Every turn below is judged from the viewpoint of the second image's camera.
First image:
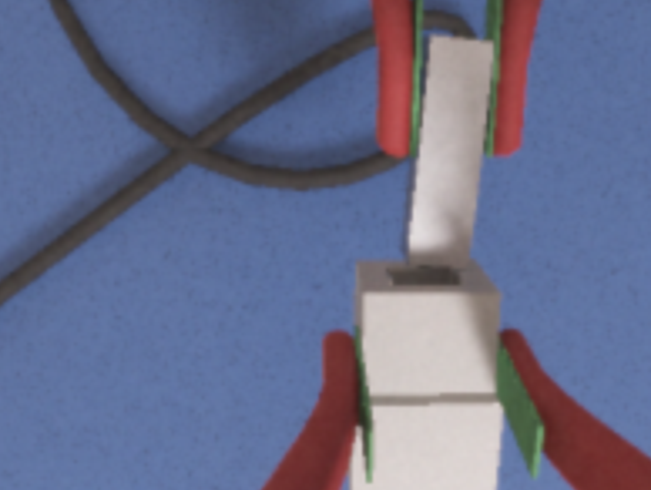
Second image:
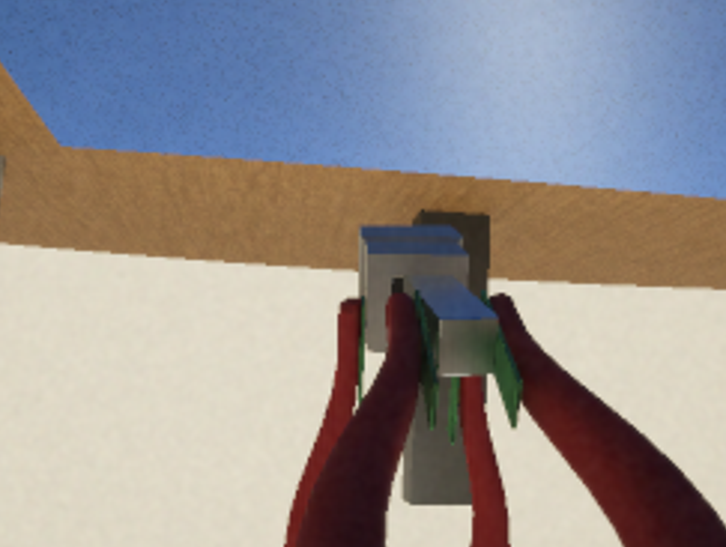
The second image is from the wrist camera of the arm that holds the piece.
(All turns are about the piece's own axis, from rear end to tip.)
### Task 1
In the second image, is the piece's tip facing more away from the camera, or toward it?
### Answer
Away
